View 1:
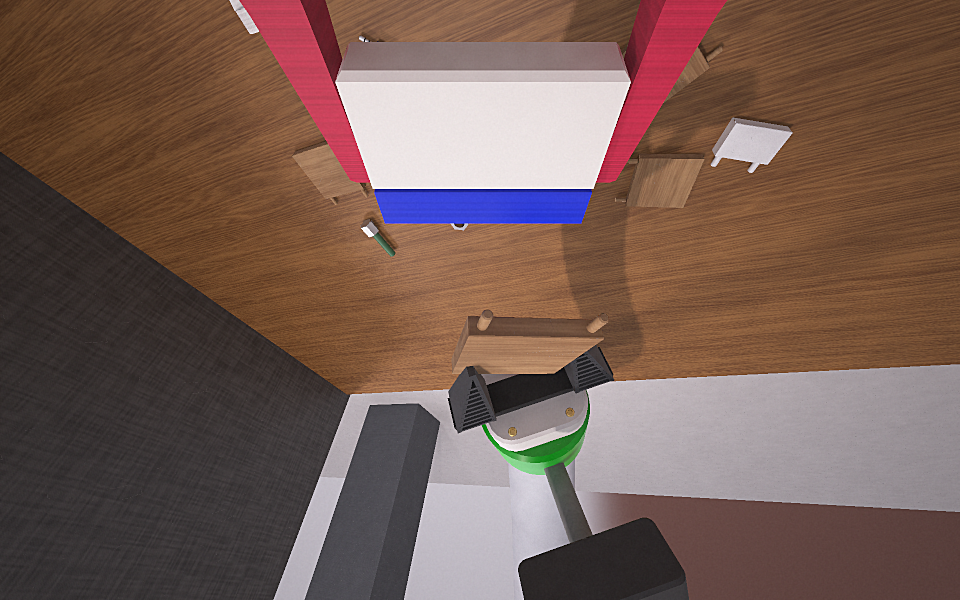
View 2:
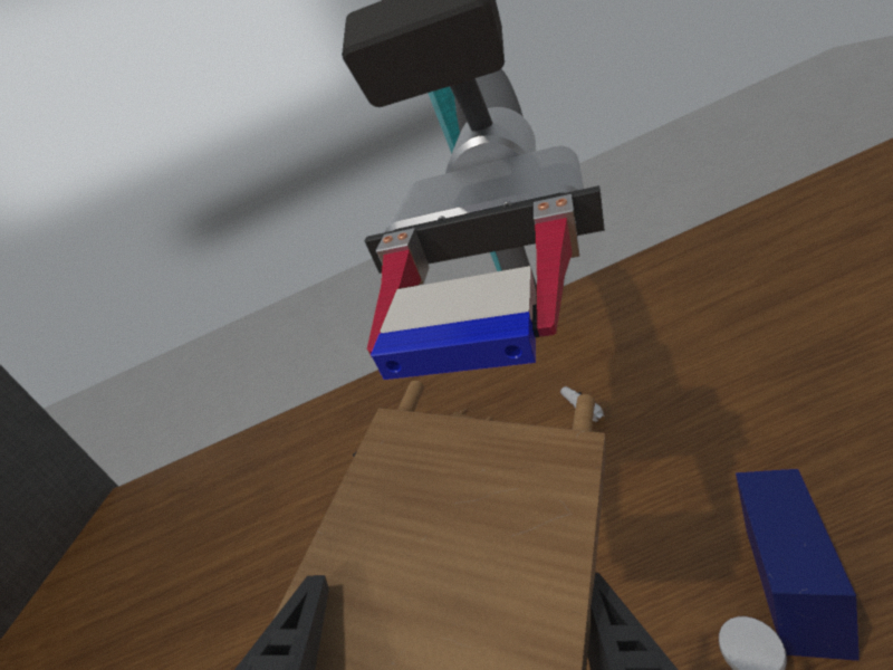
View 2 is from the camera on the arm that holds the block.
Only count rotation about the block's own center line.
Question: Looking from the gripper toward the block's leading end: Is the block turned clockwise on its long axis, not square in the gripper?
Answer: no

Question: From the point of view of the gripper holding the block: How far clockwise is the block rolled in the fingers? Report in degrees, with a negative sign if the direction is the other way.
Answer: -15.0

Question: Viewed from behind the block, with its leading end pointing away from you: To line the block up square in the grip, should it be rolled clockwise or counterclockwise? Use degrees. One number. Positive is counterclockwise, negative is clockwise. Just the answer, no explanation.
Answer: -15.0

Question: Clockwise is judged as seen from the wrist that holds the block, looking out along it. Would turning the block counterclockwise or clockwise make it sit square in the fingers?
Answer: clockwise
